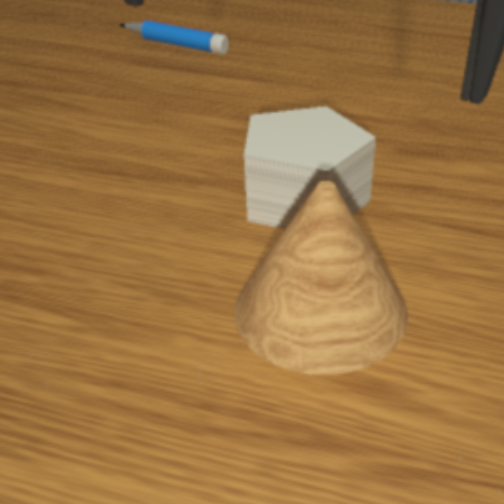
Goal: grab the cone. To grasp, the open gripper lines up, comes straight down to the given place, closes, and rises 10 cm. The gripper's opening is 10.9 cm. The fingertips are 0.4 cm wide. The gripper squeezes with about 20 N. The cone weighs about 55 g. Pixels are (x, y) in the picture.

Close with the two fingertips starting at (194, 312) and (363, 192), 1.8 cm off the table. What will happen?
A finger catches its edge, and pushes it aside.
